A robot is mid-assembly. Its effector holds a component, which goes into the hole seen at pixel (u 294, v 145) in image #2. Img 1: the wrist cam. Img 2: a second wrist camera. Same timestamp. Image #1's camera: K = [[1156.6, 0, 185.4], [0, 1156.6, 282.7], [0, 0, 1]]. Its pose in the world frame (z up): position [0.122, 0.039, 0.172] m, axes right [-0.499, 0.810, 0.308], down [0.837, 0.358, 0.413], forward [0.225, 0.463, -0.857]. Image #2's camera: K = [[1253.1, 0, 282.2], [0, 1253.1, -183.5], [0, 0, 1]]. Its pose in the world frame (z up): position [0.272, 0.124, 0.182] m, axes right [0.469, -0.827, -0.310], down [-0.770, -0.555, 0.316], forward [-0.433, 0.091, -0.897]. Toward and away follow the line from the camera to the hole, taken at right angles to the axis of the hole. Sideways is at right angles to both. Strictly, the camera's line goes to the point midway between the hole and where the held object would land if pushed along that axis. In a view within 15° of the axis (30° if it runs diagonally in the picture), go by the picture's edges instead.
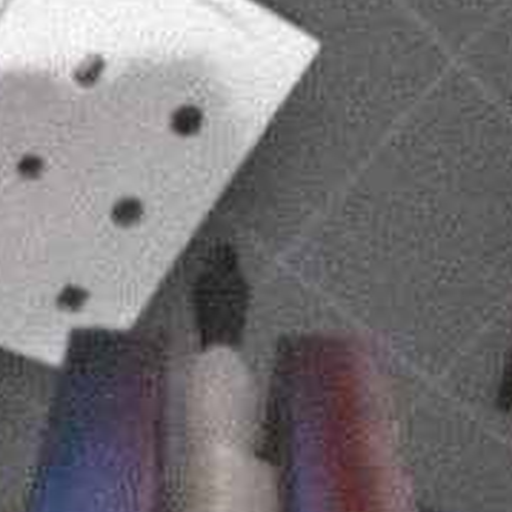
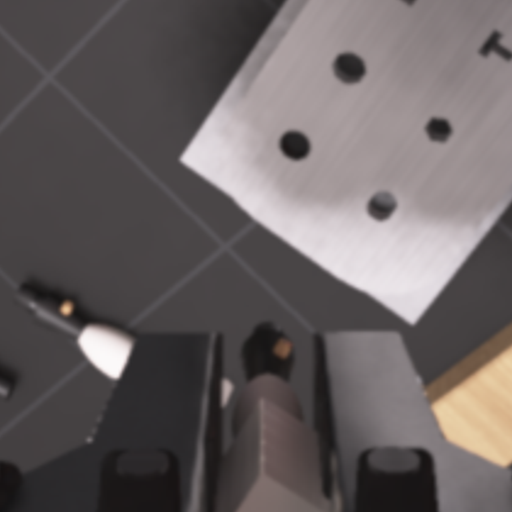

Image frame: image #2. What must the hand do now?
Swing the component's back end 8° to the left and 18° away from the viewer, pivoting on its tip. Shift the component 8 mm to the left. Then slide it straight in.
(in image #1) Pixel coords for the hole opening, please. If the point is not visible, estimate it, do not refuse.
(187, 120)
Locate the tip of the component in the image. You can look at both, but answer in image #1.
(220, 255)
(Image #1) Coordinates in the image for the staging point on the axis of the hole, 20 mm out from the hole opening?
(222, 179)
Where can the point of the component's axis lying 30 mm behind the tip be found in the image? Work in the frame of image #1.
(219, 468)
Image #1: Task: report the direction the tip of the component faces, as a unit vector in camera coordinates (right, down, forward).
[0.03, -0.70, 0.71]
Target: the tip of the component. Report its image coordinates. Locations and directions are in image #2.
(267, 337)
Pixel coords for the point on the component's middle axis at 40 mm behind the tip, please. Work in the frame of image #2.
(267, 501)
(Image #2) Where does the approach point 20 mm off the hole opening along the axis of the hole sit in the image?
(263, 206)
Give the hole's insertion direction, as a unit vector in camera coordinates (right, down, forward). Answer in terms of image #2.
[0.25, -0.21, 0.94]
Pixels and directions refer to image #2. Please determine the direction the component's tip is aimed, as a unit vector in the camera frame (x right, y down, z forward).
[-0.01, 0.01, 1.00]
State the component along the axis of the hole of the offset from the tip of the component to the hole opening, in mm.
45 mm
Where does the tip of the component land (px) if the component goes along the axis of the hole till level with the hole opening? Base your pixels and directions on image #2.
(338, 170)
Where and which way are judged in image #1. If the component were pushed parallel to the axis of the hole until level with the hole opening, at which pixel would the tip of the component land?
(138, 102)
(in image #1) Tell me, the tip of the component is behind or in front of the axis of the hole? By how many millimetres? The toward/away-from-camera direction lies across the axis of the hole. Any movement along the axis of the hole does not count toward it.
in front, 7 mm
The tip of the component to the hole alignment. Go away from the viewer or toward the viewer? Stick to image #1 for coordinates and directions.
away
